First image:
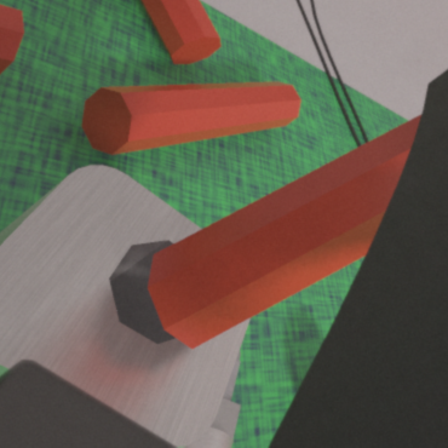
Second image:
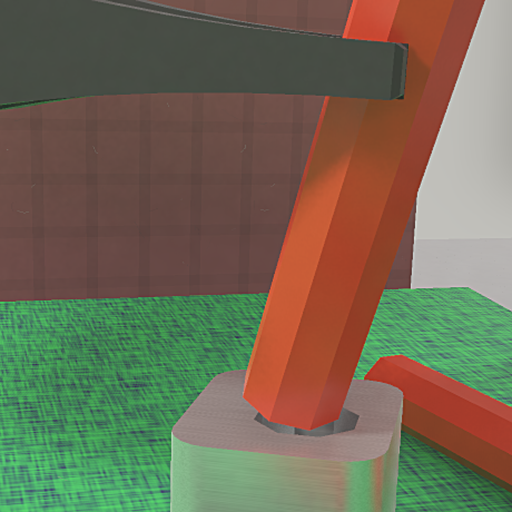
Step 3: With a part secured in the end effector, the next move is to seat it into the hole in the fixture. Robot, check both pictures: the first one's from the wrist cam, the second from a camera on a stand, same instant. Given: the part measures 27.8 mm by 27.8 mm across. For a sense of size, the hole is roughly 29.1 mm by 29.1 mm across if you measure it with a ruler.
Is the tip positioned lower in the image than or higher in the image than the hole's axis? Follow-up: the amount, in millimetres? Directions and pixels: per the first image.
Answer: Lower, 5.1 mm
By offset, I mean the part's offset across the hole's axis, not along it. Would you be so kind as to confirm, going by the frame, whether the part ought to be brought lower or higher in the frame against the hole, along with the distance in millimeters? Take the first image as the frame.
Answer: Higher, 5.1 mm
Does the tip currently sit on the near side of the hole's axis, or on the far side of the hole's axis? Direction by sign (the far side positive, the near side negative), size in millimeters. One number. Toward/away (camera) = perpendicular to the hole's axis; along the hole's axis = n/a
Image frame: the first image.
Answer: -2.2
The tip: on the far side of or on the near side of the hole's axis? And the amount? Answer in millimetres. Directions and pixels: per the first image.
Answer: Near side, 2.2 mm
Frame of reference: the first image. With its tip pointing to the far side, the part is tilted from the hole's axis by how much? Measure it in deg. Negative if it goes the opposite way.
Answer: -20
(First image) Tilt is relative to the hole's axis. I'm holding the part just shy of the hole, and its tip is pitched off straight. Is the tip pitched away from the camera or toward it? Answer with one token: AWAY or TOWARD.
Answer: TOWARD
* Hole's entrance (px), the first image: (163, 288)
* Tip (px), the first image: (183, 296)
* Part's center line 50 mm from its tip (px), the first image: (341, 212)
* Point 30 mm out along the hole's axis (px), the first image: (233, 241)
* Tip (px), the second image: (291, 396)
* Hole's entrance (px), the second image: (307, 417)
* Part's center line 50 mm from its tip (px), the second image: (338, 247)
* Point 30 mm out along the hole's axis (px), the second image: (311, 317)
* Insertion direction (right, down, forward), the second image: [-0.05, 0.96, 0.27]
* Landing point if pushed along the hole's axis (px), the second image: (290, 420)
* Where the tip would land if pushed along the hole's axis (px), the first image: (167, 307)
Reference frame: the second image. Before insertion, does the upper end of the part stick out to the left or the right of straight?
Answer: right
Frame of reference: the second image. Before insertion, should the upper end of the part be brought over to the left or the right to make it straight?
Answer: left
